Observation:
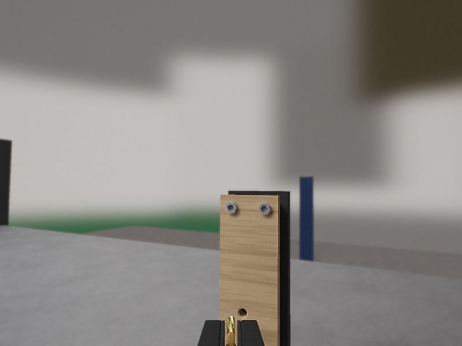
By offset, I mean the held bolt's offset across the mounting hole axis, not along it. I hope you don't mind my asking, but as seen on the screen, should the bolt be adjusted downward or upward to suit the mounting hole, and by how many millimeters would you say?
Downward, 0.7 mm

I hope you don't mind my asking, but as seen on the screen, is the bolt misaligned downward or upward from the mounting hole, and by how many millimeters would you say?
Upward, 0.7 mm

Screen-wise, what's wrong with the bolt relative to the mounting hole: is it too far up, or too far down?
It's too far up on the screen.

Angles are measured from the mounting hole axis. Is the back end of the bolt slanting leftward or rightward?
It slants rightward.

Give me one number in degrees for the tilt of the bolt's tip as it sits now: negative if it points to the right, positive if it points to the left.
+20°

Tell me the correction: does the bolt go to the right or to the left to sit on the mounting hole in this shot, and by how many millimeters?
To the right, 2.2 millimeters

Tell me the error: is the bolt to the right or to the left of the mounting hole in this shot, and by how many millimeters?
To the left, 2.2 millimeters

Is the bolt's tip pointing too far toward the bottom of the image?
No

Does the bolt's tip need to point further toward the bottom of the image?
Yes
